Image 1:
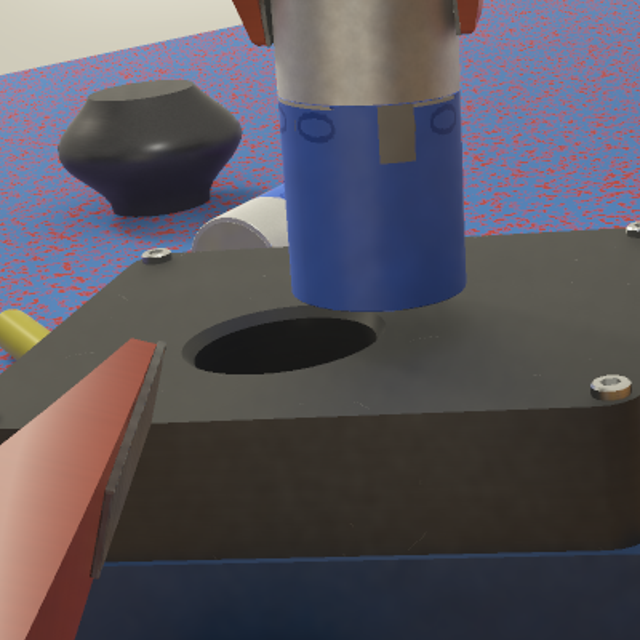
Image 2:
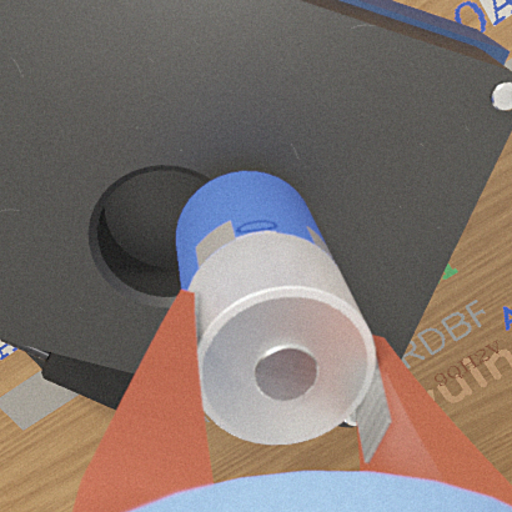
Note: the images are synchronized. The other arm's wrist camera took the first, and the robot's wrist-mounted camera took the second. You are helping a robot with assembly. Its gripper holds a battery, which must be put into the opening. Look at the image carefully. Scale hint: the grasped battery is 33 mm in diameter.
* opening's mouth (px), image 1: (284, 337)
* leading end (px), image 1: (379, 287)
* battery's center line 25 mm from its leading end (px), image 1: (372, 156)
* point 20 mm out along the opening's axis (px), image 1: (267, 234)
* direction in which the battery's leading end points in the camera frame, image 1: [0.02, 0.93, 0.37]
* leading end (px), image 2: (244, 236)
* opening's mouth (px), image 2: (166, 239)
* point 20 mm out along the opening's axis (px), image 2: (162, 274)
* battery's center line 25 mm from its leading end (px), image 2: (258, 282)
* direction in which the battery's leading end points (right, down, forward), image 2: [-0.09, -0.46, 0.89]
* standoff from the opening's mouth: 6.1 mm
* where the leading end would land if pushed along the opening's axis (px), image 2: (243, 226)
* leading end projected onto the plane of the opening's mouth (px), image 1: (383, 317)

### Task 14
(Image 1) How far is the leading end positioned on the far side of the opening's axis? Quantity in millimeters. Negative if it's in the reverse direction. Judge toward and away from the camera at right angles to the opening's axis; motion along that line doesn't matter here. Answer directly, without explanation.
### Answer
3.7

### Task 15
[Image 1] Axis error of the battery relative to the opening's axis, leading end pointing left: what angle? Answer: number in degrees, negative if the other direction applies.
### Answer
4

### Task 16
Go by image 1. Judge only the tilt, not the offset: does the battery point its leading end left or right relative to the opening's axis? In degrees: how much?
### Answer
4 degrees left

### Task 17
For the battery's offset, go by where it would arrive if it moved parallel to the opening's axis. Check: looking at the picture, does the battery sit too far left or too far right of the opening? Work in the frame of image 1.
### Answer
Too far right

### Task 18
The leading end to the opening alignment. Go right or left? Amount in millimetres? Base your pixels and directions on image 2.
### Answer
19.1 mm left

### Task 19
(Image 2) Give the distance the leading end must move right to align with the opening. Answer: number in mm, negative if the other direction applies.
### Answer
-19.1
